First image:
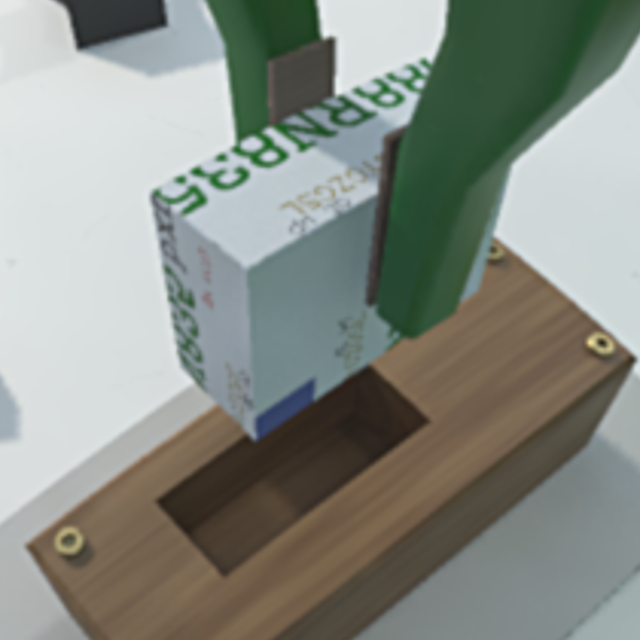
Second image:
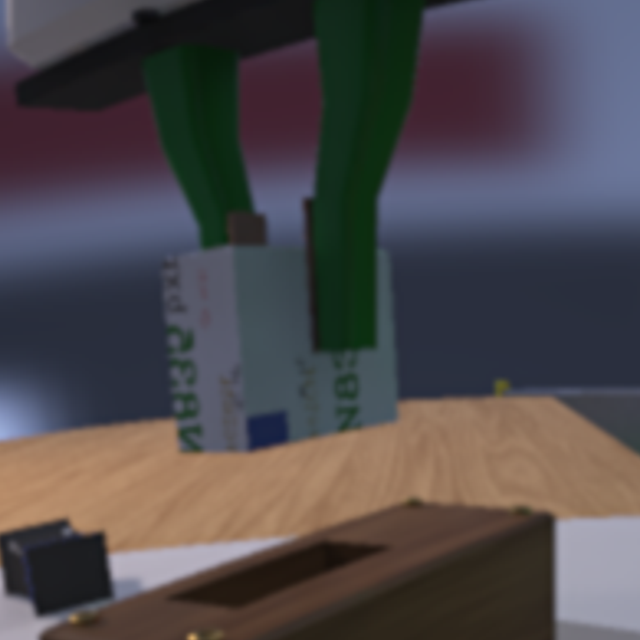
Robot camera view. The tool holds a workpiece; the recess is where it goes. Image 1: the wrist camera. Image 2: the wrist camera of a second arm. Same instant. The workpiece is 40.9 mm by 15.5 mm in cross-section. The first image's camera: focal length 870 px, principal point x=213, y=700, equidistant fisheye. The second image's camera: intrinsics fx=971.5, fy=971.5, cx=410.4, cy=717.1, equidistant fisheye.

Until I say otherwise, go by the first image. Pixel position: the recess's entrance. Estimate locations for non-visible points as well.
x=296, y=458
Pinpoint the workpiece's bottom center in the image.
x=335, y=324
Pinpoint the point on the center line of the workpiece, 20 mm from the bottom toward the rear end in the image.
x=343, y=221
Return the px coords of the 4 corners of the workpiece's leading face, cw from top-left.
x=180, y=367, x=400, y=229, x=477, y=291, x=255, y=442
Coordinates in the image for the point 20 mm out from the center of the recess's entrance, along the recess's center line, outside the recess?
x=299, y=383
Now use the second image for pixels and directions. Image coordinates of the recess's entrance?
x=285, y=570
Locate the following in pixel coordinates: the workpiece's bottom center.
x=295, y=435
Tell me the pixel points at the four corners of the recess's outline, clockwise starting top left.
x=161, y=598, x=323, y=540, x=396, y=546, x=237, y=609
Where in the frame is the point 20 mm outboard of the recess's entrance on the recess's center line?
x=275, y=453
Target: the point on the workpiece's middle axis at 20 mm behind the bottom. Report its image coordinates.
x=286, y=321
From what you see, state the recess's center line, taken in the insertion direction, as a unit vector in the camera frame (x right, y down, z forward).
[0.05, 0.92, 0.39]
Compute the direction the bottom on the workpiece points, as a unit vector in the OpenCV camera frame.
[0.05, 0.92, 0.39]
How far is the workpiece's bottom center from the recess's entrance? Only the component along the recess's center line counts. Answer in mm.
22 mm
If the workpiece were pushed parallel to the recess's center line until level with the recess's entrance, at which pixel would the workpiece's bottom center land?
x=305, y=555
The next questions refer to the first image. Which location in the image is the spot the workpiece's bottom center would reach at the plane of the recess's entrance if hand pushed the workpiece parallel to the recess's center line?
x=327, y=410
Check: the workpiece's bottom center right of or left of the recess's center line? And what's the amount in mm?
Right, 4 mm
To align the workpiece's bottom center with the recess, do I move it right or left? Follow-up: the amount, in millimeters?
Left, 4 mm
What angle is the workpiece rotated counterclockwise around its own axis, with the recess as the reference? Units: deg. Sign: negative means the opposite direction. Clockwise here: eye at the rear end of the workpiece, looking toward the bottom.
0
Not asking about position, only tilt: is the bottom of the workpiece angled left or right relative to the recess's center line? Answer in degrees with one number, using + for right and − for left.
0
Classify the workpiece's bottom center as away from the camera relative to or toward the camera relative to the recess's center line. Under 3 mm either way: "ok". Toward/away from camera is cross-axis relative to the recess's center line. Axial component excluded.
Away
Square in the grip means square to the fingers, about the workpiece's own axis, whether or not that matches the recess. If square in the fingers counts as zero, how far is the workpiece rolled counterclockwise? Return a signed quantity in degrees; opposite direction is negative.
0
